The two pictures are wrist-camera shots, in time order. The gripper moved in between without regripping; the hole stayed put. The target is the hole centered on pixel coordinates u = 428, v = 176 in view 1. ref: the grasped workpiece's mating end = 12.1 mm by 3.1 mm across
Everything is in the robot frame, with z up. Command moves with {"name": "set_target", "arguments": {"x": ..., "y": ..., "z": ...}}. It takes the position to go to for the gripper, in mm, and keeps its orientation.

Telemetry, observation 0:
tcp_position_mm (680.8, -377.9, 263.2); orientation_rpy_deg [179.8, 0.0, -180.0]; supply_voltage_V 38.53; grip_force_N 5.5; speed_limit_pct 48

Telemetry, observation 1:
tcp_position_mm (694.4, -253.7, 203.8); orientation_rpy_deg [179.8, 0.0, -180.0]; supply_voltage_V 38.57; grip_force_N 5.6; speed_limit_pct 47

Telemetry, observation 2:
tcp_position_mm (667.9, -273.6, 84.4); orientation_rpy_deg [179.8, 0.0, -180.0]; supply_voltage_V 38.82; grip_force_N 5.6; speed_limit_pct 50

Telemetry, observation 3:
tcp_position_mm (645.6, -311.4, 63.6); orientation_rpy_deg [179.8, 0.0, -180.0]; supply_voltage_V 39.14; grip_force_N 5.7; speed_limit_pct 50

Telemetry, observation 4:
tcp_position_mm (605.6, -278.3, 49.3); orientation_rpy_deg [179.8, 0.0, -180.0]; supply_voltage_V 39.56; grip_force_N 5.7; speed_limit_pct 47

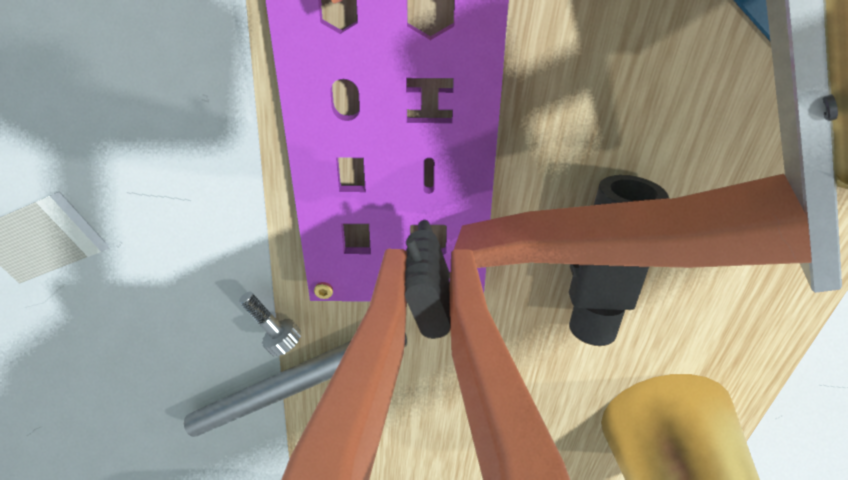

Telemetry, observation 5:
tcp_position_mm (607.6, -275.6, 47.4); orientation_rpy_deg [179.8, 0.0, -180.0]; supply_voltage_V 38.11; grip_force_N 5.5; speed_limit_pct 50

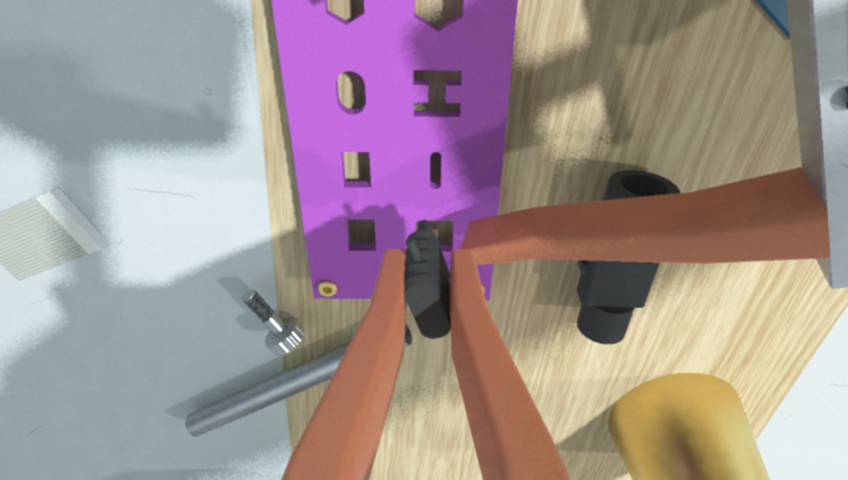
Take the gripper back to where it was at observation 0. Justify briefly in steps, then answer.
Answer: Now at (607.6, -275.6, 47.4)
Move by (73.2, -102.3, 215.8)
x: 607.6 + 73.2 = 680.8
y: -275.6 - 102.3 = -377.9
z: 47.4 + 215.8 = 263.2
Answer: {"name": "set_target", "arguments": {"x": 680.8, "y": -377.9, "z": 263.2}}

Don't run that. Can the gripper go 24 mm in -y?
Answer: {"name": "set_target", "arguments": {"x": 607.6, "y": -299.6, "z": 47.4}}

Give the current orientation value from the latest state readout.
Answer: [179.8, 0.0, -180.0]
